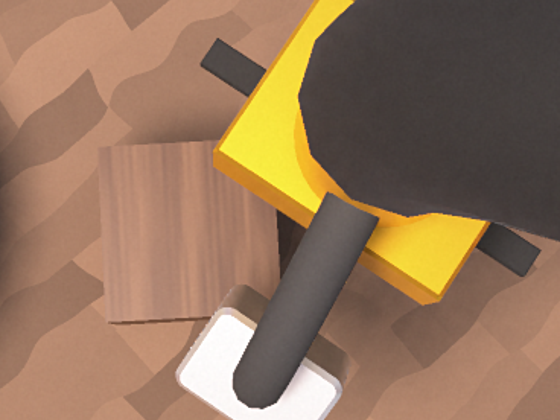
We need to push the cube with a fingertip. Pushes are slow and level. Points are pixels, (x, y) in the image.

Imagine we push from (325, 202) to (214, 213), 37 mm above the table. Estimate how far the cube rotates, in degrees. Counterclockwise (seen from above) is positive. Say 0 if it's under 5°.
16
